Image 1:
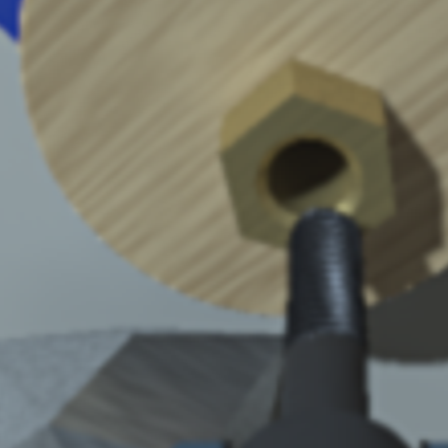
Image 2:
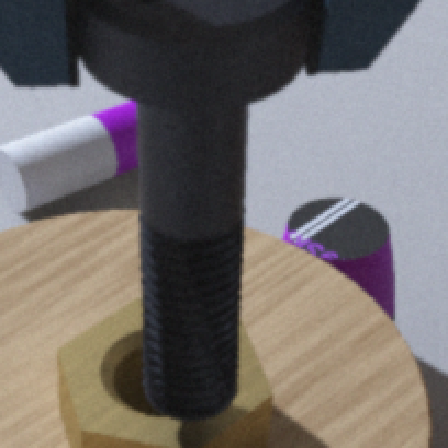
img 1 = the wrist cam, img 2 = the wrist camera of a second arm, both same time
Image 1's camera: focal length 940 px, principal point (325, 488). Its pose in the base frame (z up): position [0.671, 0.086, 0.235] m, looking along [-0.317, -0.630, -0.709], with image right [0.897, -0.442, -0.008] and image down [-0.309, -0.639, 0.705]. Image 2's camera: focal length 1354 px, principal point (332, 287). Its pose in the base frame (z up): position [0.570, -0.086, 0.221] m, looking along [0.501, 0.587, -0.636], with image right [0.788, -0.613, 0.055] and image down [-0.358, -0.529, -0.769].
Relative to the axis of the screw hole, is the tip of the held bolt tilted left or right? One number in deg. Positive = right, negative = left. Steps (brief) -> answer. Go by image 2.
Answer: Tip at (190, 389)
50 mm back along its center line: (193, 54)
If it were straight, that would be at (211, 51)
The difference has a component of 17.6 px left
At about 9.98 px/mm, that's 17.6 / 9.98 = 1.8 mm
Its tail end leans asin(1.8 / 50) = 2° that way, so its tip points right
Answer: 2

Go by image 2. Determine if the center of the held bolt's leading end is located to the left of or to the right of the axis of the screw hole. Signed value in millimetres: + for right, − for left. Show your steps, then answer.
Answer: Tip at (190, 389), screw hole at (164, 371)
Gap along the axis ≈ 3.9 mm
Pushed straight in, it lands at (189, 409)
Its miss has a component of 26.7 px right
Scale that way ≈ 7.78 px/mm
Offset = 26.7 / 7.78 = 3.4 mm
Answer: 3.4

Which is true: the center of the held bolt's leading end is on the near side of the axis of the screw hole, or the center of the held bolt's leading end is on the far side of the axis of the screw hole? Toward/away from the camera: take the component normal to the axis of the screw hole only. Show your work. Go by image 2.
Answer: Image 2: tip at (190, 389), screw hole at (164, 371)
Image 1: tip at (325, 238), screw hole at (309, 184)
Let g be the gap along the axis, d the offset away from image 2's camera, and s the offset to the right in image 2
s ≈ 3.4 mm
In image 2 it looks -2.2 mm out along the axis: 0.69 g + 0.72 d - 0.01 s = -2.2
In image 1 it looks 8.2 mm out along the axis: 0.5 g - 0.85 d + 0.16 s = 8.2
Solving: g = 3.9 mm, d = -6.7 mm
Answer: near side
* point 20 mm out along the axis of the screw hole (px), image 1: (313, 259)
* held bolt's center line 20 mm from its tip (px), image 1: (325, 317)
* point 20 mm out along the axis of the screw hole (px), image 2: (169, 256)
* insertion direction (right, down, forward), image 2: [-0.11, 0.74, 0.67]
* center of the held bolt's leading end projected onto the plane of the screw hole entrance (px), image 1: (324, 224)
